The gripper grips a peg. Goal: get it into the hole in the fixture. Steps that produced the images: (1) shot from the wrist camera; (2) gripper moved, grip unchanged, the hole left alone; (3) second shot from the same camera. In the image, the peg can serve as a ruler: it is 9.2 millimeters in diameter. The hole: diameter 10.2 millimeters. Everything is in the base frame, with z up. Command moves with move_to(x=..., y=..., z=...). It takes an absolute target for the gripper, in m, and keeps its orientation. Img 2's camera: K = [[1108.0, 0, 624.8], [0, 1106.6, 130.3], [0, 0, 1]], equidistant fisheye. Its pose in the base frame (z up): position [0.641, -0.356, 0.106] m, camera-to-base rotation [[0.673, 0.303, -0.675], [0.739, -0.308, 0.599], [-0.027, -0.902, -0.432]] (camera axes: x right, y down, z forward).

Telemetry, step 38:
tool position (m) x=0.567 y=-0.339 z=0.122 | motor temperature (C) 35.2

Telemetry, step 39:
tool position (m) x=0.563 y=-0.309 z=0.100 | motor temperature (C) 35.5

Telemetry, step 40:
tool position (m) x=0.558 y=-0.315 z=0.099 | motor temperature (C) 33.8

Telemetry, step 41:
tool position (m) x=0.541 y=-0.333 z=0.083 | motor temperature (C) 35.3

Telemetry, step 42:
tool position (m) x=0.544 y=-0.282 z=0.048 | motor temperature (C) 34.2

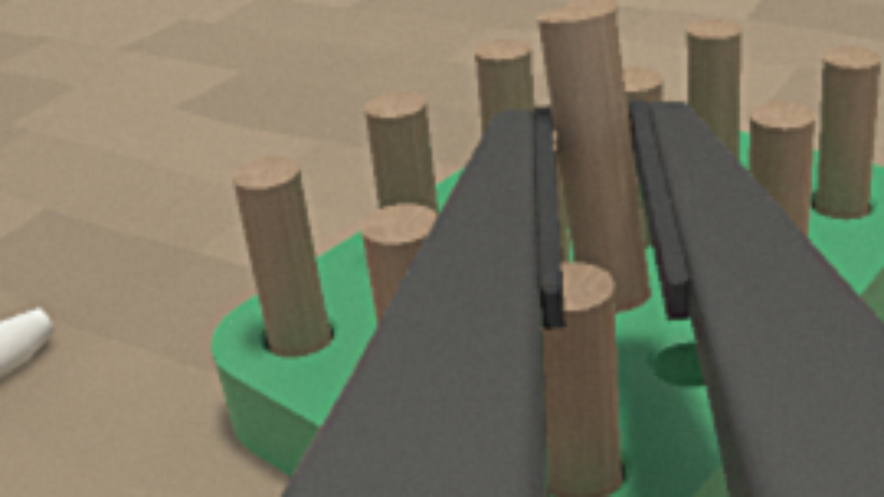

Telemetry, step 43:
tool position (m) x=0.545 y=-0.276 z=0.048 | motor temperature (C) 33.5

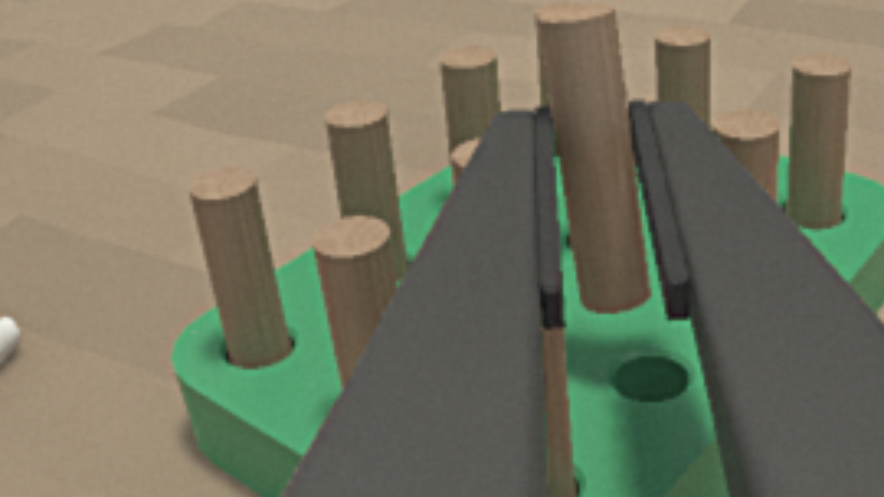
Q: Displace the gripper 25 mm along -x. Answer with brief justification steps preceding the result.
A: Now at x=0.545 y=-0.276 z=0.048
Move by x=-0.025 y=0.000 z=0.000
x: 0.545 - 0.025 = 0.520
y: -0.276 + 0.000 = -0.276
z: 0.048 + 0.000 = 0.048
So: move_to(x=0.520, y=-0.276, z=0.048)

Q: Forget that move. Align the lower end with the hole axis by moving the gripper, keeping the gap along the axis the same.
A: move_to(x=0.549, y=-0.274, z=0.048)
